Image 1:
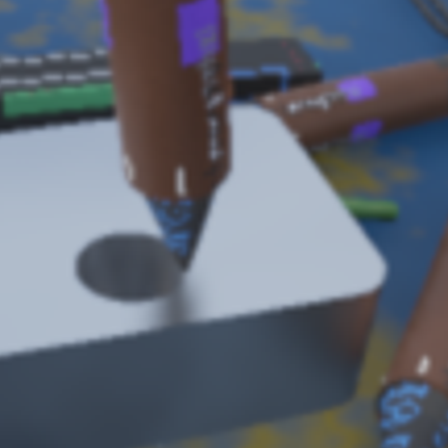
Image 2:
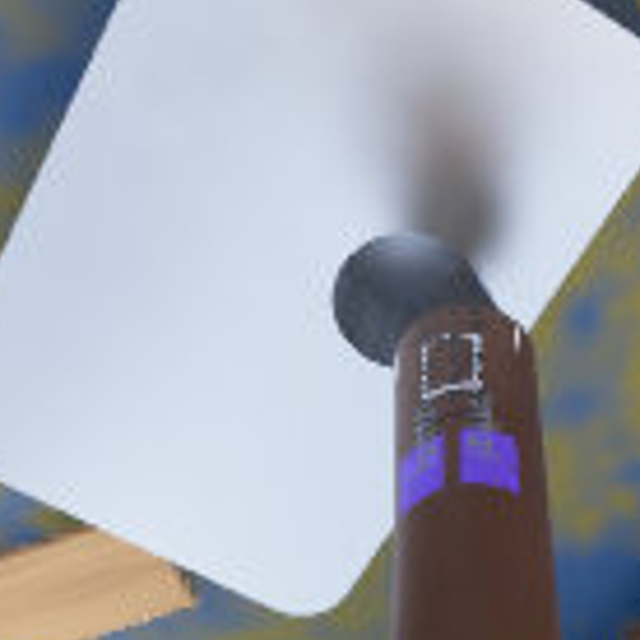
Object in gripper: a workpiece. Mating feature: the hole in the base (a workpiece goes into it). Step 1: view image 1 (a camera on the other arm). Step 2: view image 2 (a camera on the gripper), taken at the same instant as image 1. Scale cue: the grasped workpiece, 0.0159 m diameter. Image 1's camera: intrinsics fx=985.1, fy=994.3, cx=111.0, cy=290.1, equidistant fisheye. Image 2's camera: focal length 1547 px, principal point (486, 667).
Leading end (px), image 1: (185, 268)
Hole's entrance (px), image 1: (130, 265)
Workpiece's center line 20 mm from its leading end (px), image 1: (178, 171)
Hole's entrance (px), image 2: (405, 302)
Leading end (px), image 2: (461, 262)
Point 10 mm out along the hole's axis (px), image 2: (405, 338)
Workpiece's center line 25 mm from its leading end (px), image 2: (466, 384)
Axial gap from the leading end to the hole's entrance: 0.000 m
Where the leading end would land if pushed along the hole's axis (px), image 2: (461, 261)
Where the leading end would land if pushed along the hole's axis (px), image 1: (185, 270)
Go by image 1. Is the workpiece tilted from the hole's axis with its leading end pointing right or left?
Right
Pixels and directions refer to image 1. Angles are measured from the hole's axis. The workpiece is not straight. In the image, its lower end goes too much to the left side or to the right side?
right
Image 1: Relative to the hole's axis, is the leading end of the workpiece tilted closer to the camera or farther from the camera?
Farther
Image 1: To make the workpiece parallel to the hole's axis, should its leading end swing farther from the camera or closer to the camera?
Closer
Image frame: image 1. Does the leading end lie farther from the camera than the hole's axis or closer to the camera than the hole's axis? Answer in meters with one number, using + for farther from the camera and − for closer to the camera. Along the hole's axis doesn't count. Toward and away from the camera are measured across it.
0.000
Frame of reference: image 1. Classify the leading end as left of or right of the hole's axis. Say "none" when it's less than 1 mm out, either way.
Right
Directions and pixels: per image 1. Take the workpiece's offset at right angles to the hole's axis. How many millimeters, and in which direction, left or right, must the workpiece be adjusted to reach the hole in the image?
9 mm, left
